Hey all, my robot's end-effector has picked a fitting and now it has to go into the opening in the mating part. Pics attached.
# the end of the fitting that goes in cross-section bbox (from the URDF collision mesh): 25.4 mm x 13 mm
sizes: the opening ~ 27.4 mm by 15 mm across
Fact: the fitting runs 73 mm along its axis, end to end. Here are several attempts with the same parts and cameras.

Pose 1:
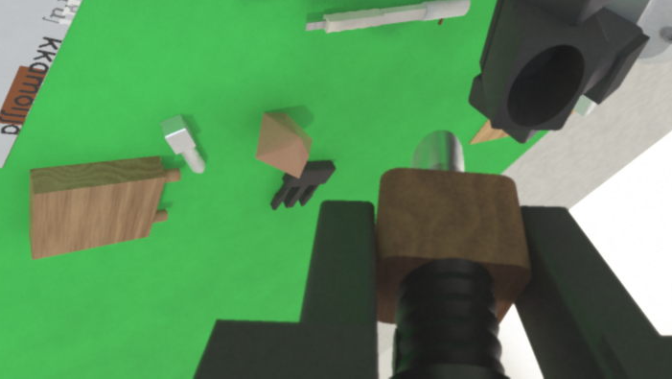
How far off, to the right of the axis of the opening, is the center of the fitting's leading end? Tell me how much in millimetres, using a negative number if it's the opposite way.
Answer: -27.6
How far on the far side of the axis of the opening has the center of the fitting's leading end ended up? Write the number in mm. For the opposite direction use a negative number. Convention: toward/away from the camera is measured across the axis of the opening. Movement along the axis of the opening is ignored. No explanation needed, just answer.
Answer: 16.5
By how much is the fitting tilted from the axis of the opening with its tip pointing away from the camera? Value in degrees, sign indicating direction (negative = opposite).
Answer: 5
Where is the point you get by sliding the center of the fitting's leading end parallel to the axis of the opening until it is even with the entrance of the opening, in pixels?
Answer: x=435, y=148

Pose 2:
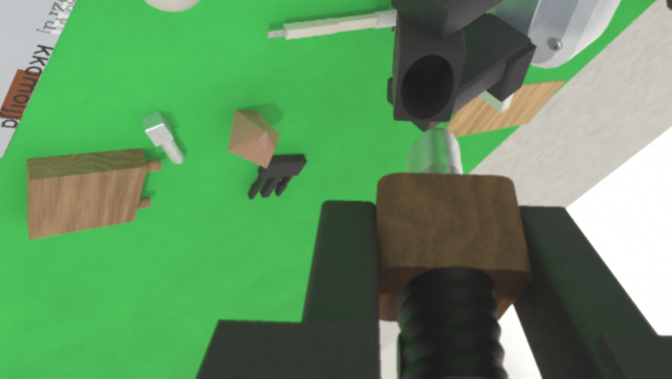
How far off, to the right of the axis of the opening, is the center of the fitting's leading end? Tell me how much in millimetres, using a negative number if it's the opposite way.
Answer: 0.0
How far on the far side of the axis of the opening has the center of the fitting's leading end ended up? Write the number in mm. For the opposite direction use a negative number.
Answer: 0.0
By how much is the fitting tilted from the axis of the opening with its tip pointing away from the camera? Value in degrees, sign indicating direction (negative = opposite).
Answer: 0
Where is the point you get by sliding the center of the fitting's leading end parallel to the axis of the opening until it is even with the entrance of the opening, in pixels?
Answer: x=427, y=89

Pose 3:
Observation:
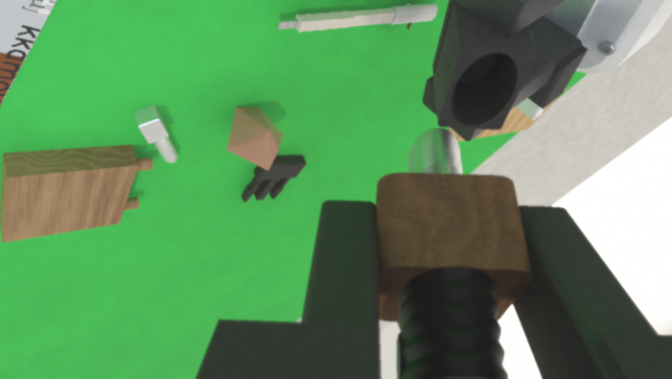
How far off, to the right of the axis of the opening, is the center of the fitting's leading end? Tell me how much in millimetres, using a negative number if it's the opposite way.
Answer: -14.5
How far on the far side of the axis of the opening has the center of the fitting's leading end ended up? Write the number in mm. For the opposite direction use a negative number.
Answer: 9.2
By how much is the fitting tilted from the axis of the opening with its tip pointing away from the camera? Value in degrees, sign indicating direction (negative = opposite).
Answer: 0
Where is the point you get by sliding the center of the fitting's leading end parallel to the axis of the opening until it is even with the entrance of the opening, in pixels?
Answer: x=429, y=121

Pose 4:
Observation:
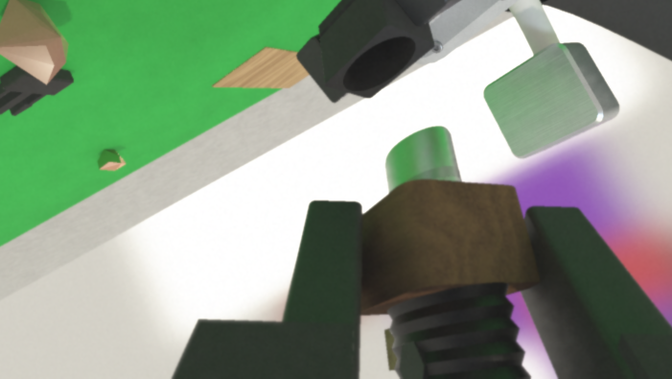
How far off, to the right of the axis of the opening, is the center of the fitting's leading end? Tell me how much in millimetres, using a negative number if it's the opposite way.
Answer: 5.5
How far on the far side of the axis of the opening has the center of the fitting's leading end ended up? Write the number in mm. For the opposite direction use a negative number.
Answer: -1.4
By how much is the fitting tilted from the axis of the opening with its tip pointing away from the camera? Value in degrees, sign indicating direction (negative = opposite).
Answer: -1
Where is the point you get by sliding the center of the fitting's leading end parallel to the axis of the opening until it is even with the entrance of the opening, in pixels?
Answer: x=396, y=58

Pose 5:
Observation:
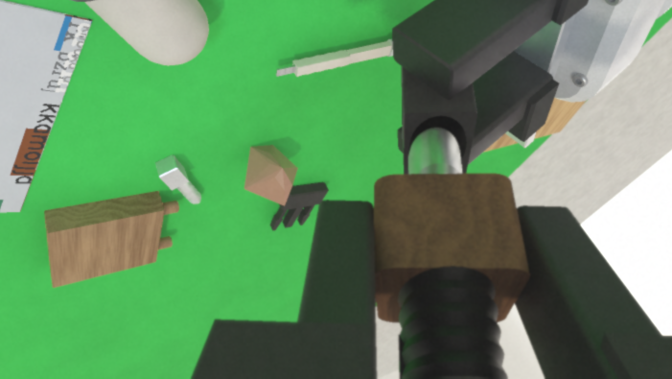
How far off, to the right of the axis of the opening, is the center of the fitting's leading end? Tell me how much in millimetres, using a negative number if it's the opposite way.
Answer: -1.2
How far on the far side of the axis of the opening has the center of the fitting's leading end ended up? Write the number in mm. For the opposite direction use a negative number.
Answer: -1.6
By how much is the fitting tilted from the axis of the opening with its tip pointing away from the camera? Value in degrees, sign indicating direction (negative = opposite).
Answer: 0
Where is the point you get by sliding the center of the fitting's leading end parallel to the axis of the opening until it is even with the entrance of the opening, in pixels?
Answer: x=432, y=145

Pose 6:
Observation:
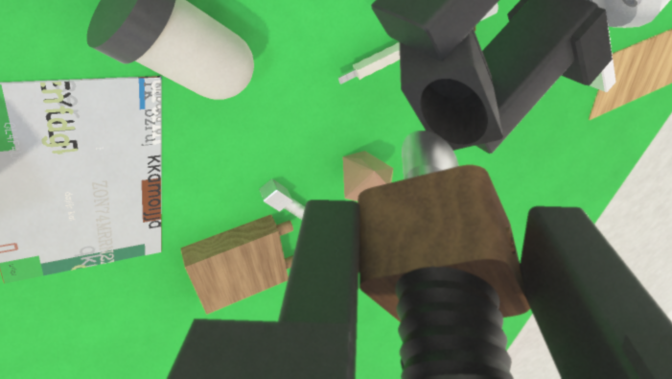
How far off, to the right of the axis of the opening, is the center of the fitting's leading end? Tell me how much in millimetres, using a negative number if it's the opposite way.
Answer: -7.2
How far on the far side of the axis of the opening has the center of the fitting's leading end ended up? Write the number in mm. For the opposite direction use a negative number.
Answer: 9.7
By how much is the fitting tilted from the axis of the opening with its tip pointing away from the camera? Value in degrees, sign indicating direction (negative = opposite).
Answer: 1
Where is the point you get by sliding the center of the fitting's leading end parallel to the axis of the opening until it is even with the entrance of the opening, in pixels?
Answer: x=428, y=139

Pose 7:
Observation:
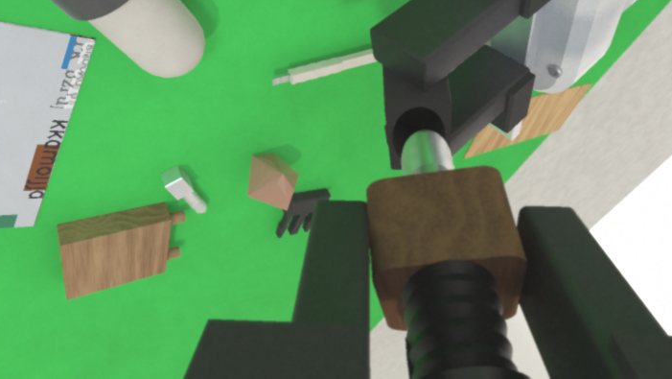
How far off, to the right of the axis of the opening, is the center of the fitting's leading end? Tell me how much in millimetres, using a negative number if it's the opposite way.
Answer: 1.3
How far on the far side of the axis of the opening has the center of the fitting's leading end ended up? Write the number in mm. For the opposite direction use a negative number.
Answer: -5.3
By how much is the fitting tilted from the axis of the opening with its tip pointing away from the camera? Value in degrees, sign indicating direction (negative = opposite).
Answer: 2
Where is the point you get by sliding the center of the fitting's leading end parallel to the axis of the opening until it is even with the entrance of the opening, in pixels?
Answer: x=422, y=126

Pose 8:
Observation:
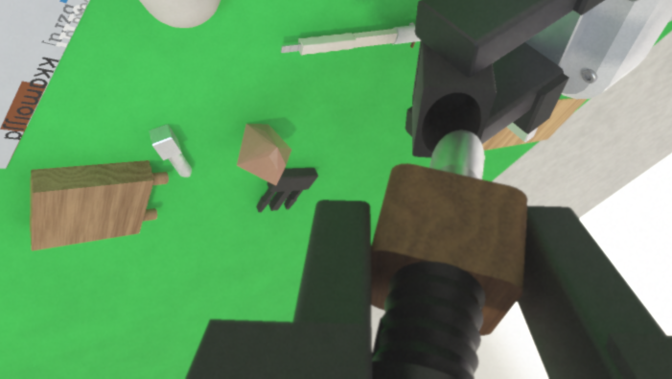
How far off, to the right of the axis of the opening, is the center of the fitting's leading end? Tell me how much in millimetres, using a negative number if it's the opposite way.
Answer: 1.2
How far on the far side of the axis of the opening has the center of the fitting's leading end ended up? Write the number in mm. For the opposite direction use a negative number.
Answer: 2.6
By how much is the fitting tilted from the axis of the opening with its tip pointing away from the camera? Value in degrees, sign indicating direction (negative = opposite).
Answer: 2
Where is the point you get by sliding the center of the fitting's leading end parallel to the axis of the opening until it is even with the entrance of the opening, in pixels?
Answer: x=455, y=132
